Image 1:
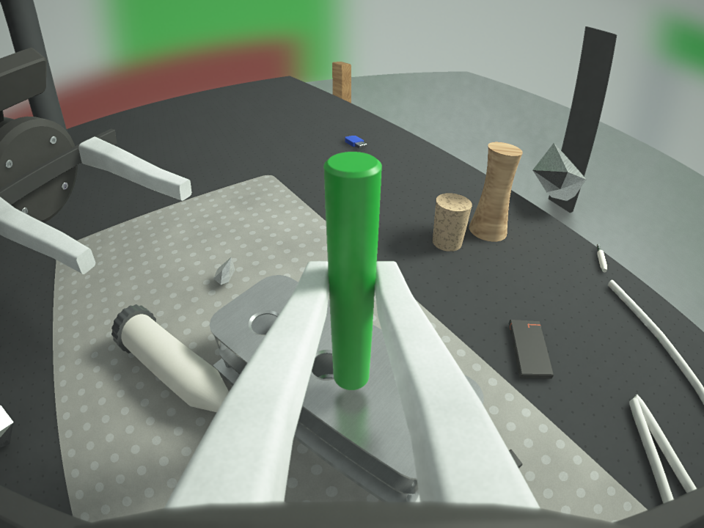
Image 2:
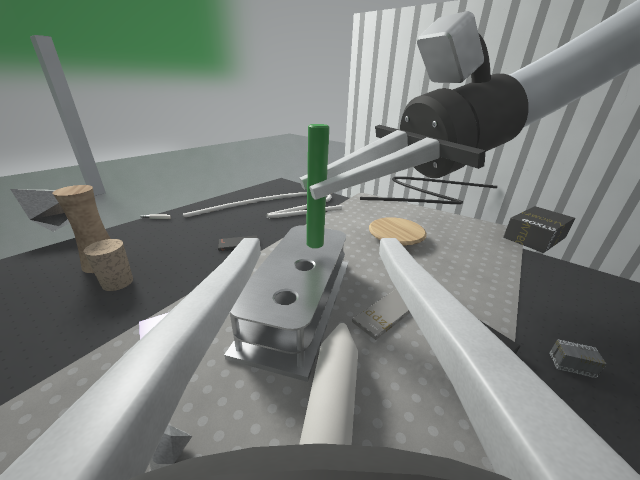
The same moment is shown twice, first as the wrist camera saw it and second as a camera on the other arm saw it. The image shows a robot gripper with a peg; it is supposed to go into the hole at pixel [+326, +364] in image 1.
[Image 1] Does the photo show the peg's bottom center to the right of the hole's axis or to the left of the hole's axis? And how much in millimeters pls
right, 10.9 mm
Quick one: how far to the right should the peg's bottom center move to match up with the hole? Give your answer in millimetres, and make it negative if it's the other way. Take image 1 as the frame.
-10.9
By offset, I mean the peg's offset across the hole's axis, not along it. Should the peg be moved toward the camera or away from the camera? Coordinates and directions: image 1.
away from the camera
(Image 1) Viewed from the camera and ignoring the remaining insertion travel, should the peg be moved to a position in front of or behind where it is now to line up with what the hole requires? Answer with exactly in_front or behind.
behind
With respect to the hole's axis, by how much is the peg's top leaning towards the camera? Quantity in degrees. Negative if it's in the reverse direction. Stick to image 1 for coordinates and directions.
0.8
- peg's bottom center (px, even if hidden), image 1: (351, 376)
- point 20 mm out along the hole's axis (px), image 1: (324, 337)
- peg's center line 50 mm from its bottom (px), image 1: (351, 293)
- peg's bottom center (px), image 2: (315, 244)
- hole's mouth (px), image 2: (304, 264)
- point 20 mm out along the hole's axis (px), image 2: (304, 244)
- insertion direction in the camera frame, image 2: [-0.02, 0.88, 0.48]
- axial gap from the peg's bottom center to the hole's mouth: 10.2 mm
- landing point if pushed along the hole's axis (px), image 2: (314, 254)
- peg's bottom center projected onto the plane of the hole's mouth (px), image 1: (351, 389)
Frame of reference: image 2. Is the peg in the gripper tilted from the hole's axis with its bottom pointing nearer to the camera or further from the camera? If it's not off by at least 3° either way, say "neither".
neither
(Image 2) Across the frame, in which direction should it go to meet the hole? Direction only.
left
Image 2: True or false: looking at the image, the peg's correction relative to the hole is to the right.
False
